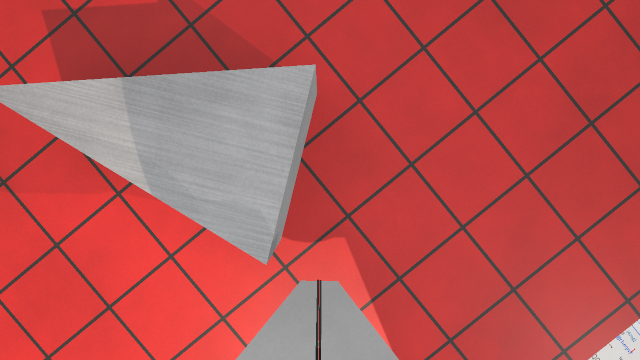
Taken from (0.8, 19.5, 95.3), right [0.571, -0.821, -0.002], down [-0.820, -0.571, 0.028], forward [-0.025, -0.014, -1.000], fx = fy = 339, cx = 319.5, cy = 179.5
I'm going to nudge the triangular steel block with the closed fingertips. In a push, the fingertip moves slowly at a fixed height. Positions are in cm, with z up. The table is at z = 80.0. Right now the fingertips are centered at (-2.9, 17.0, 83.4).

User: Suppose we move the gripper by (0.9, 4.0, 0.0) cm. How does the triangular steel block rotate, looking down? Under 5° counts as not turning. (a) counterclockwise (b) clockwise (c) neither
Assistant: b

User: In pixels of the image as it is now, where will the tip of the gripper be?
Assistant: (240, 209)

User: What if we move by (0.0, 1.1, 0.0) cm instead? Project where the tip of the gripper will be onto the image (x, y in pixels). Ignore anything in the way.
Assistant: (293, 277)

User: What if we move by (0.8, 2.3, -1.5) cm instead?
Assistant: (281, 232)

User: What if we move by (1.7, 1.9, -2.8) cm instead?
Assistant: (305, 215)

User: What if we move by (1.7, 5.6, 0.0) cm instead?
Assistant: (214, 166)
